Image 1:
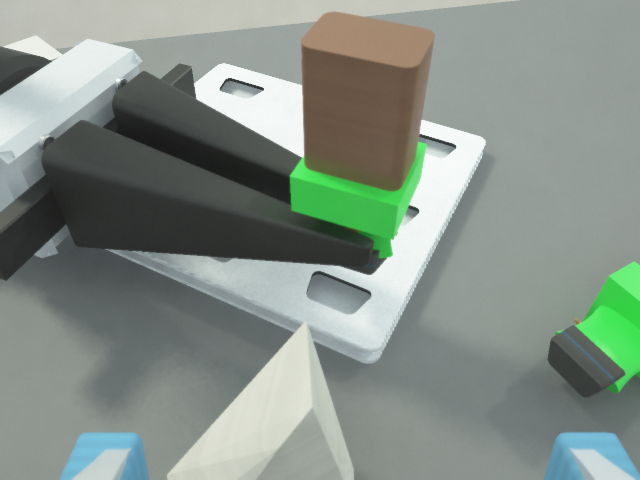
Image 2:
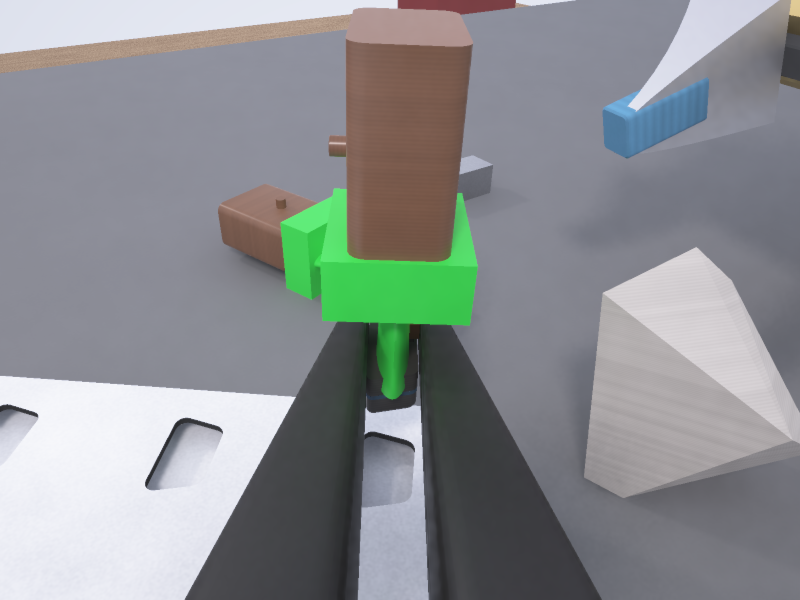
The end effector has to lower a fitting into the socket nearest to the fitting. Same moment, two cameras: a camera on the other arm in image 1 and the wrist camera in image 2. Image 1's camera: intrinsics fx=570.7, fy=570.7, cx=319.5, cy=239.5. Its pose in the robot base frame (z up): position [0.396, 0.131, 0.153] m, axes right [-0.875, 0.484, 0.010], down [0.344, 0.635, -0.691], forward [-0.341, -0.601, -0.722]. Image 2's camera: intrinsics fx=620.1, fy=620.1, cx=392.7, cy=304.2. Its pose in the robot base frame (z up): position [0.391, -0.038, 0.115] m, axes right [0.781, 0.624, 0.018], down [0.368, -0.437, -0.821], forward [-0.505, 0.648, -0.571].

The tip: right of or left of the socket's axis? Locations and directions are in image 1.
right
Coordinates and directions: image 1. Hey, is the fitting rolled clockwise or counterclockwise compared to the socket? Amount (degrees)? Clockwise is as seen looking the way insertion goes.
counterclockwise, 5°
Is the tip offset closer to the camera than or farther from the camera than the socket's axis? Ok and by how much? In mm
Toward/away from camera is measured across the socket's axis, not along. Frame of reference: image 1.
closer, 2.5 mm
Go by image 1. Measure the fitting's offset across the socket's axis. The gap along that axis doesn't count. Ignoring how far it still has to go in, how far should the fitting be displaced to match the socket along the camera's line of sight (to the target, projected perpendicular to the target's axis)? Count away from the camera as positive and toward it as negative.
+2.5 mm
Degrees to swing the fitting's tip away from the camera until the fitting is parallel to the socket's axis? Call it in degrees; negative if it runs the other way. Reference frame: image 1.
-1
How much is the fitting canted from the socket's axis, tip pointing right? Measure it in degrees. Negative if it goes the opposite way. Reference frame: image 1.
1
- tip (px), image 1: [353, 257]
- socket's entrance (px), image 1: [336, 293]
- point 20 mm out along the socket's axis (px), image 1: [338, 251]
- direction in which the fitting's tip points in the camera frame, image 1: [0.00, 0.68, 0.73]
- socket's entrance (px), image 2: [385, 468]
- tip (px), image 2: [391, 382]
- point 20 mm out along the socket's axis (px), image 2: [386, 401]
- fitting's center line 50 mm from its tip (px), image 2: [402, 150]
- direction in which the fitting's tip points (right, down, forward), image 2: [-0.04, 0.82, 0.57]
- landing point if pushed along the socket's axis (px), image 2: [389, 450]
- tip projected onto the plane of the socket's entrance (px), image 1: [350, 300]
